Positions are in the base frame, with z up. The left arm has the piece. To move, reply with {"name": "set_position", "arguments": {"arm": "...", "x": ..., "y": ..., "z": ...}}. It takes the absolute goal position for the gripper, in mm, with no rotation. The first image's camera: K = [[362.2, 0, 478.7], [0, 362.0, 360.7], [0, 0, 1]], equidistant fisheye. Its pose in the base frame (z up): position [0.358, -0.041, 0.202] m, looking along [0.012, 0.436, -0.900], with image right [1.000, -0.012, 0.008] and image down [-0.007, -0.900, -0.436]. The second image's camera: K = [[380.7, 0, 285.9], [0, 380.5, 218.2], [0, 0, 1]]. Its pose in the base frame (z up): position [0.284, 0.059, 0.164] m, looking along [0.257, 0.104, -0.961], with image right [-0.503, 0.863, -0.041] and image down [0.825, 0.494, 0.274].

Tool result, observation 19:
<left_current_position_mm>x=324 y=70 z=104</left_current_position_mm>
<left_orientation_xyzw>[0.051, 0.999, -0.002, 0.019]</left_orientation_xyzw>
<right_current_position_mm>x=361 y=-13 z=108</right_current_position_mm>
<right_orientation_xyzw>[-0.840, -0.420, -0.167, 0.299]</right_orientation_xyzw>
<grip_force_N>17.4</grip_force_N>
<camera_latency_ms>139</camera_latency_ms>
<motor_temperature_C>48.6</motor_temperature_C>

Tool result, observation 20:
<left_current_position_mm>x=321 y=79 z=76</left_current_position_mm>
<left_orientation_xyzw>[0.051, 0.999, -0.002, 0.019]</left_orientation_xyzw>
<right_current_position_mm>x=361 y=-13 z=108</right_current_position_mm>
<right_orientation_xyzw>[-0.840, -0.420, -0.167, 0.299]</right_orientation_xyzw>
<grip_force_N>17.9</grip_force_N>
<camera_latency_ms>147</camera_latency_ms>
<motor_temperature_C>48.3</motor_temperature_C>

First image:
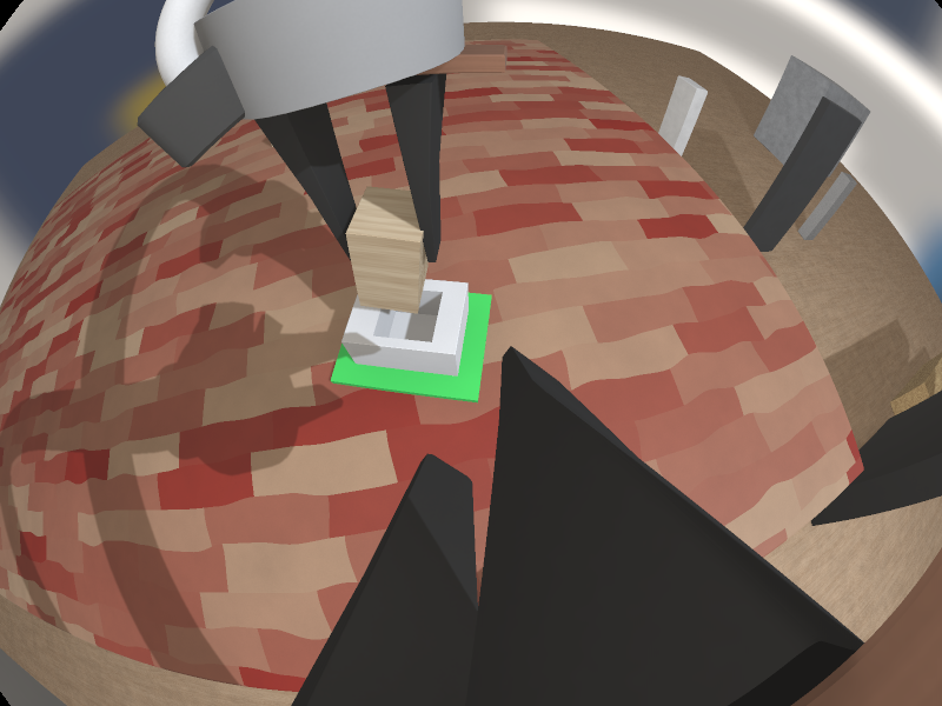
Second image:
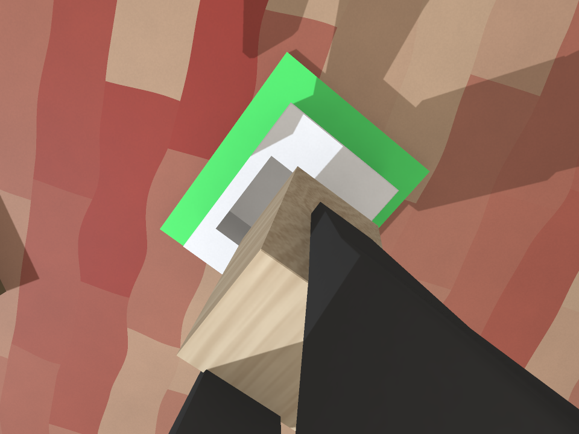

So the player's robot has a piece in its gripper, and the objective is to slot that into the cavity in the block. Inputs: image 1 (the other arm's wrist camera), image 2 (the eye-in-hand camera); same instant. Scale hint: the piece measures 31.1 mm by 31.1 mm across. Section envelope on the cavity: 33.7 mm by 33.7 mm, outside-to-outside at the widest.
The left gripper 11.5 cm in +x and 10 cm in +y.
{"name": "set_position", "arguments": {"arm": "left", "x": 436, "y": 179, "z": 76}}

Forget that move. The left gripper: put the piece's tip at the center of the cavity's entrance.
{"name": "set_position", "arguments": {"arm": "left", "x": 327, "y": 71, "z": 61}}
